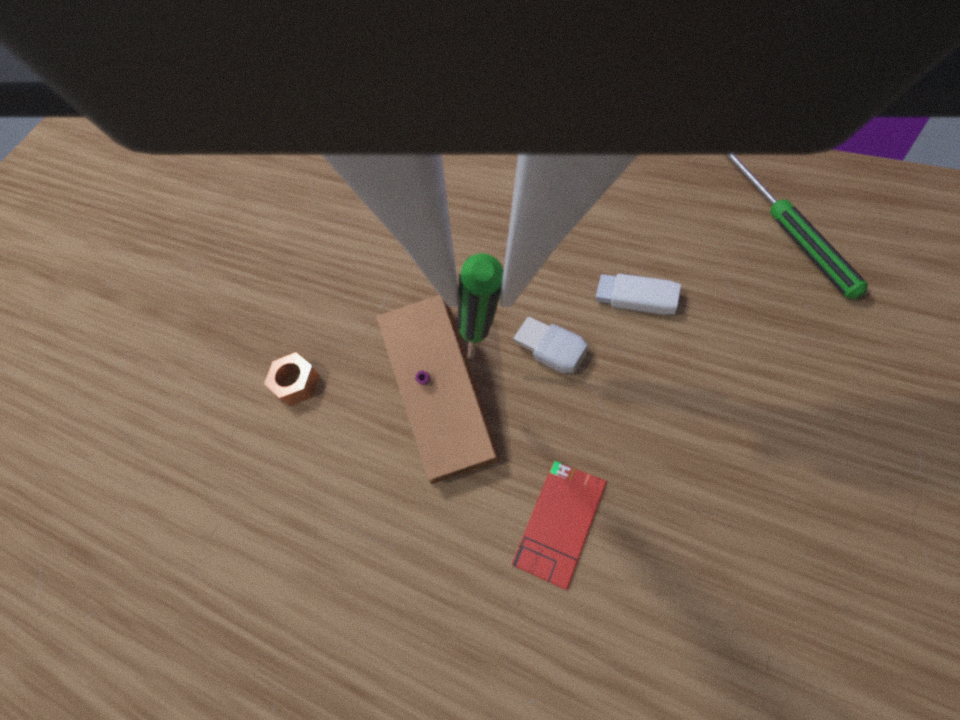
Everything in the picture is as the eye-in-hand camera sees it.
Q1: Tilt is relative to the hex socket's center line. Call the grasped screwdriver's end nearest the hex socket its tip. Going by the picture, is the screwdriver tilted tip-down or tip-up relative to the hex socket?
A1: tip-down

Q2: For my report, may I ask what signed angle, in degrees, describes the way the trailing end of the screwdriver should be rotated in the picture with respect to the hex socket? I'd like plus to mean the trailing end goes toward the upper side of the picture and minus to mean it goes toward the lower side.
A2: -2°

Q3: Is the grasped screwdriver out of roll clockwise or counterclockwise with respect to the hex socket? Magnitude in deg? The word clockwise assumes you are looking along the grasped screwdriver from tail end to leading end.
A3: Unclear from this view: somewhere between 28 degrees clockwise and 10 degrees counterclockwise. I'd look again from closer, or from another side.

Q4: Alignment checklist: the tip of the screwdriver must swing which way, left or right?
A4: right

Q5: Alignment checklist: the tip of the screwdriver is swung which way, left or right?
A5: left

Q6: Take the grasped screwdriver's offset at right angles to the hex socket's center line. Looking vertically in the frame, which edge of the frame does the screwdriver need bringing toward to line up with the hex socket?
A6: The bottom edge

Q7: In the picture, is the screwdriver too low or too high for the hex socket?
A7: It's too high in the picture.
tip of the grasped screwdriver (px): [470, 356]
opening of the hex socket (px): [422, 377]
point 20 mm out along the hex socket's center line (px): [415, 373]
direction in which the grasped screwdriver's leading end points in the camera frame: [-0.04, 0.17, 0.99]
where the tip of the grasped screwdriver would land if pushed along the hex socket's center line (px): [471, 358]
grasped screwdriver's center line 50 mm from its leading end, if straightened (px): [462, 339]
